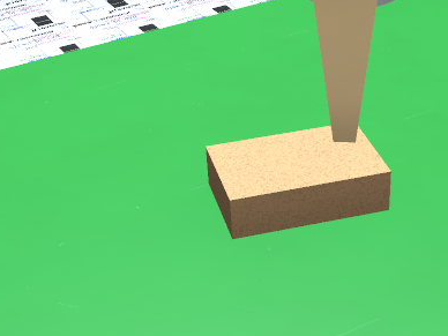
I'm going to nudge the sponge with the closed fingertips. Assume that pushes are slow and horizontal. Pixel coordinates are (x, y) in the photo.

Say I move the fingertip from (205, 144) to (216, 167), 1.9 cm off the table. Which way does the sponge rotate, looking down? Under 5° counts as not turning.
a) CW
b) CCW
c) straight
b
